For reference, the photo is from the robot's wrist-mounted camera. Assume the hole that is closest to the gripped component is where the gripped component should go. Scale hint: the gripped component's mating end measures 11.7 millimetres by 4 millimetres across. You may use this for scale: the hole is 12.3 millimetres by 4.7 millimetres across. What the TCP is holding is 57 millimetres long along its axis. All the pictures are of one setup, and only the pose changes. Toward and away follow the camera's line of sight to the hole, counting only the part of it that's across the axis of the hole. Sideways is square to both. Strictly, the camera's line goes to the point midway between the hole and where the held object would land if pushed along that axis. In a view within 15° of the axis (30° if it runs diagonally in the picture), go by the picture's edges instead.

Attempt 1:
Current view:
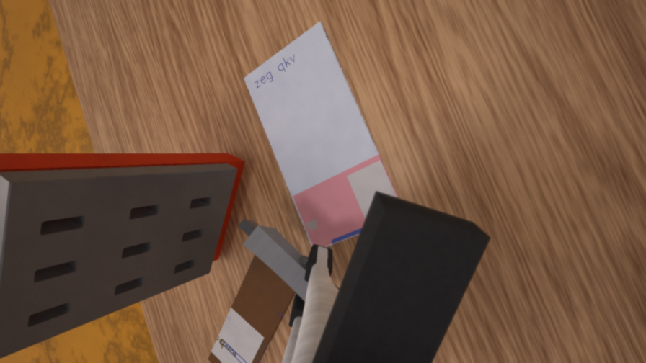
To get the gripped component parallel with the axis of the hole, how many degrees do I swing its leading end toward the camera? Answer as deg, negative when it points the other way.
-8
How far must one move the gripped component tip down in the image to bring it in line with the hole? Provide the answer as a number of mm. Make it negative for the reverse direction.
+1.9

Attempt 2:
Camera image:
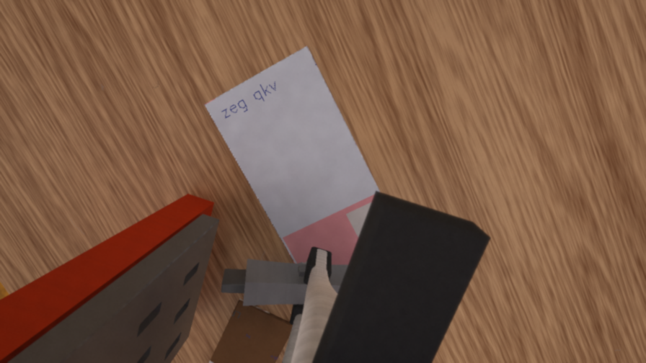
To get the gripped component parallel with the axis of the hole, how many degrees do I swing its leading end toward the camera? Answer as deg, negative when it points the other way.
-6
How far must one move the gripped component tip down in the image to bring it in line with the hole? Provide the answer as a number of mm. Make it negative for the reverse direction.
+1.3
